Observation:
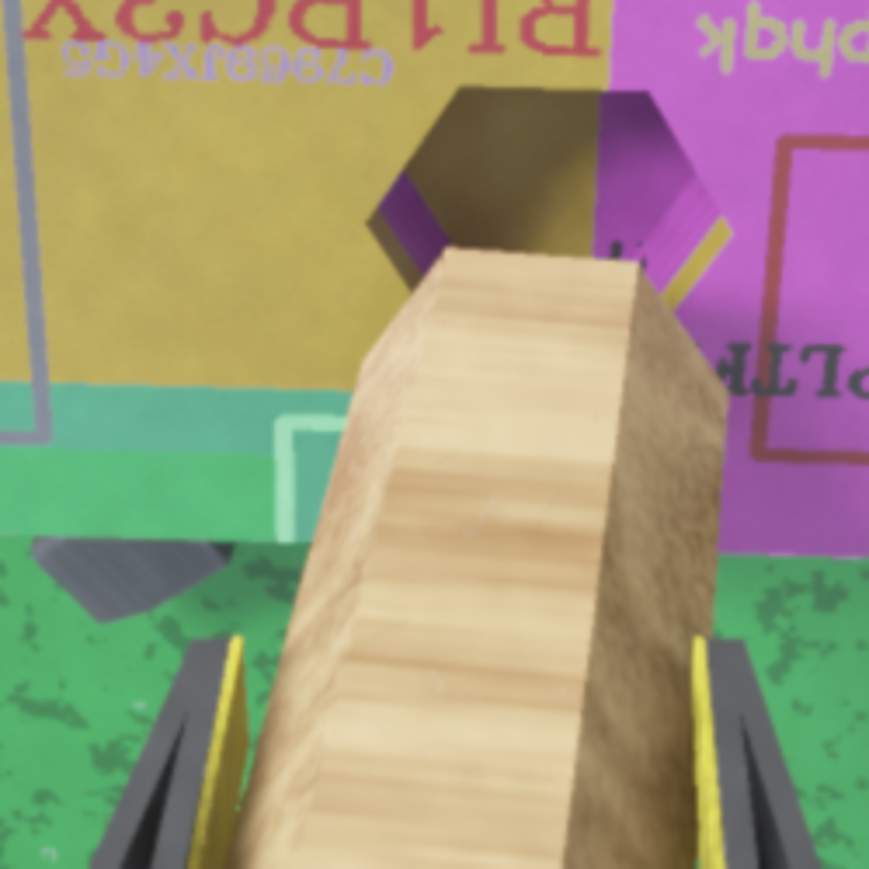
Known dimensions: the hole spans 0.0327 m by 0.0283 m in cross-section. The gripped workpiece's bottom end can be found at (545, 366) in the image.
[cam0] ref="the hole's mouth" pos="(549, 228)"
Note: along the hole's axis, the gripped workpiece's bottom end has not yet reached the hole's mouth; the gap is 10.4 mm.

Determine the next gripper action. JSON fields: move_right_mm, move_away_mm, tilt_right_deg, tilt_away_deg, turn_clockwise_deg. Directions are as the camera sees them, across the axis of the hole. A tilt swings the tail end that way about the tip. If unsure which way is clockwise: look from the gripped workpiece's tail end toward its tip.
{"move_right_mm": 0.2, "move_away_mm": -7.1, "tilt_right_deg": 7, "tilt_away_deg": -9, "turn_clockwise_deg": 2}
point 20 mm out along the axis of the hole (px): (548, 366)
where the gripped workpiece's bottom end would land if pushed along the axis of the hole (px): (546, 295)
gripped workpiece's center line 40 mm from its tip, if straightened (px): (543, 731)
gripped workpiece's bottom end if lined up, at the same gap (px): (548, 296)
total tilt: 11°
